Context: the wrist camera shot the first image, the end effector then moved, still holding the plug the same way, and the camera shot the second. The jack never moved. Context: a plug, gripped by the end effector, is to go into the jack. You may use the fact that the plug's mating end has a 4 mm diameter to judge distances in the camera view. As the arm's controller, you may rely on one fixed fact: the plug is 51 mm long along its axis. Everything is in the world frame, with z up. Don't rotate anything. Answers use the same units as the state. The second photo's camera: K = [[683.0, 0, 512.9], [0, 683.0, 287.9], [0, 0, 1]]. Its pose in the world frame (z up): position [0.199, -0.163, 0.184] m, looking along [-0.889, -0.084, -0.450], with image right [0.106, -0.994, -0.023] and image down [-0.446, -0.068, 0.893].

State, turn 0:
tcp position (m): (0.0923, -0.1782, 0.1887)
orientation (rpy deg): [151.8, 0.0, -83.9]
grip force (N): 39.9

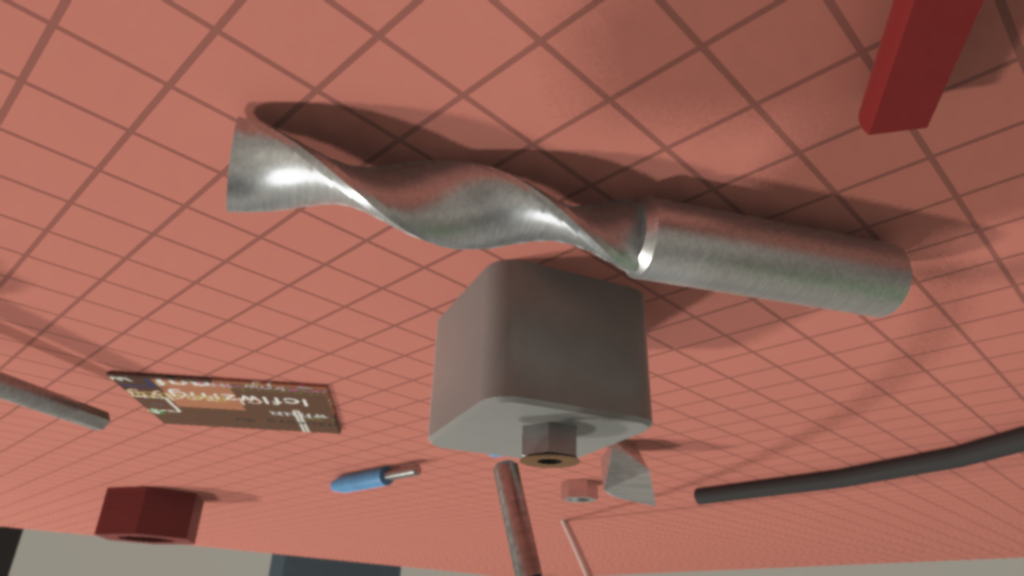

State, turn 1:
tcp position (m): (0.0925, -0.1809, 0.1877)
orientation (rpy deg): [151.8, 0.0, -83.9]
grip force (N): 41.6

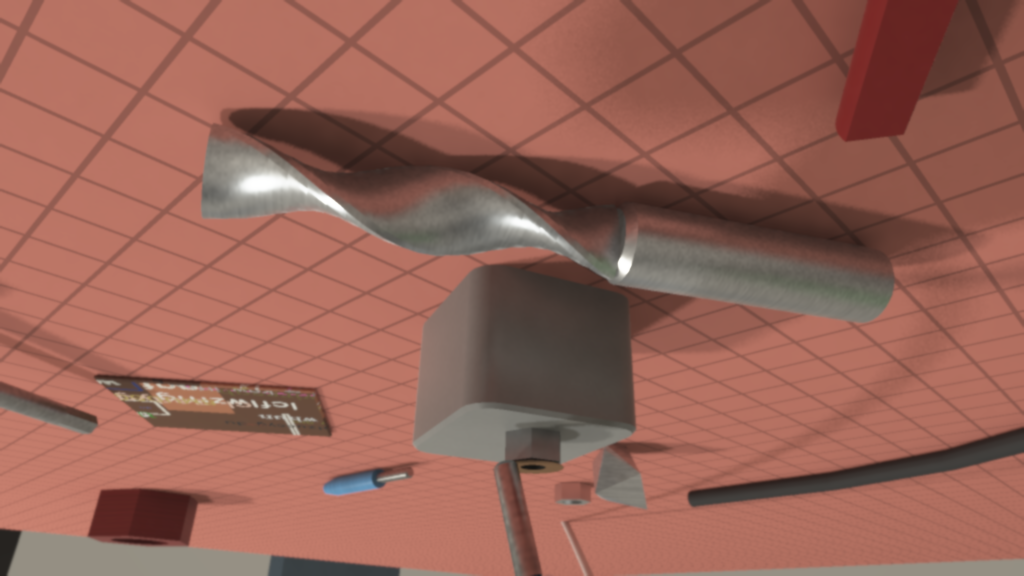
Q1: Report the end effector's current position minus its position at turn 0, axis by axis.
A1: (0.0002, -0.0027, -0.0010)
